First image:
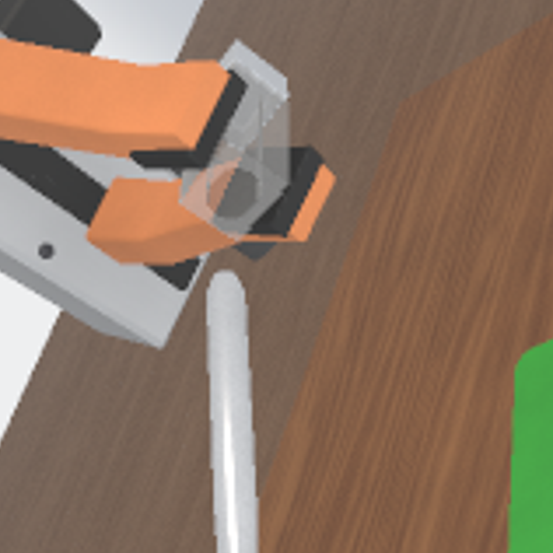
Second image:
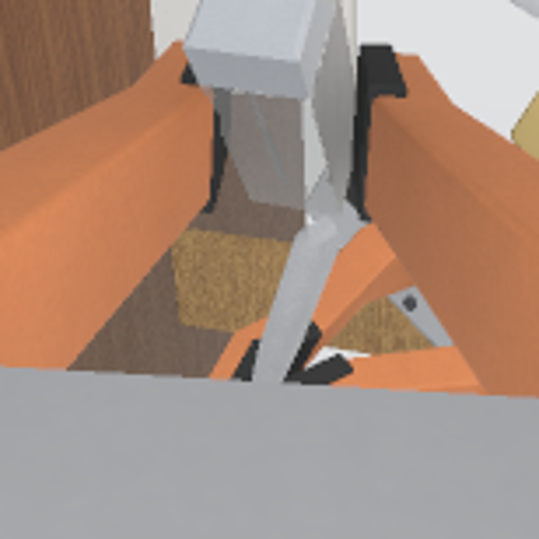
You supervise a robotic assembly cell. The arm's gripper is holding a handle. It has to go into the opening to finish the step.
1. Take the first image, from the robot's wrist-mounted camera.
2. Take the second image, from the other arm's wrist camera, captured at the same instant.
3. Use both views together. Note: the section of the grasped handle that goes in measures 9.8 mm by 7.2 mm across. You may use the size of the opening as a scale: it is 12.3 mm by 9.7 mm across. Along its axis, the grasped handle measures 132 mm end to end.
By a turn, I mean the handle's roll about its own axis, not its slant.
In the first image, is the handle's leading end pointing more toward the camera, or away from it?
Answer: Away

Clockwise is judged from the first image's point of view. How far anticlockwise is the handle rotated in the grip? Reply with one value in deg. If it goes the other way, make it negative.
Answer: 0
